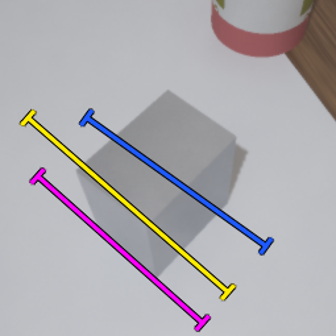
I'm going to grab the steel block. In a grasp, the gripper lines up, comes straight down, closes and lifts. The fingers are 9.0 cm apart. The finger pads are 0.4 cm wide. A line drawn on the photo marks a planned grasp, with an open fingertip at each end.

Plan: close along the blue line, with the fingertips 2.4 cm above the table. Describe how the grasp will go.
It's held firmly, and lifts cleanly.
